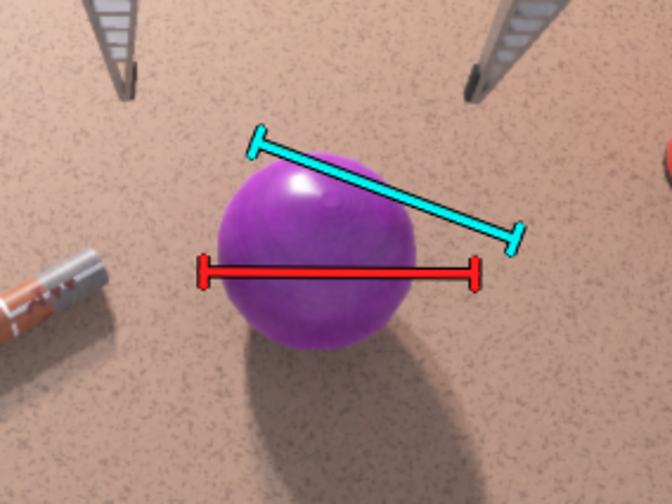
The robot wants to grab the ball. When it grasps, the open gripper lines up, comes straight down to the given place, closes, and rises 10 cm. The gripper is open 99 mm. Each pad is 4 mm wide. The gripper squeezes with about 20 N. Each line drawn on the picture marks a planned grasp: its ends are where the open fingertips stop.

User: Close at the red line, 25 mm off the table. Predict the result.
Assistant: It's held firmly, and lifts cleanly.
